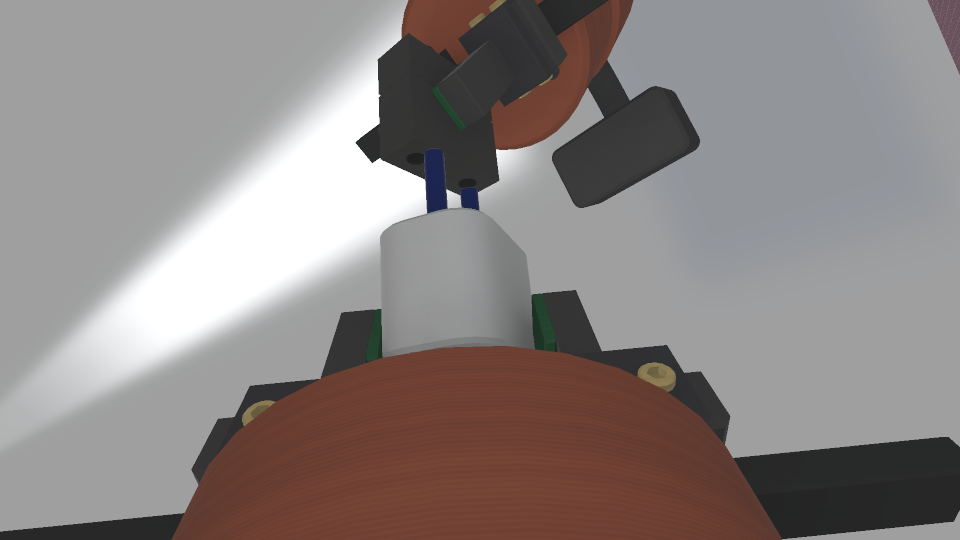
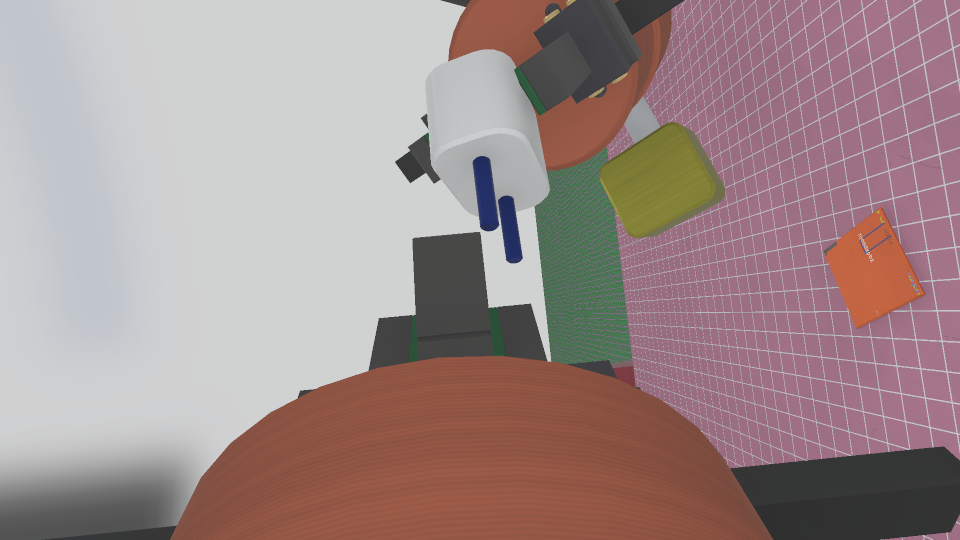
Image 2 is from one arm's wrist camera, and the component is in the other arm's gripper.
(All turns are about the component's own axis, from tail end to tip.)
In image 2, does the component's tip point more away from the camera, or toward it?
toward
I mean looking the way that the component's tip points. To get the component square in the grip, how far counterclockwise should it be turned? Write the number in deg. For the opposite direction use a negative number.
-21
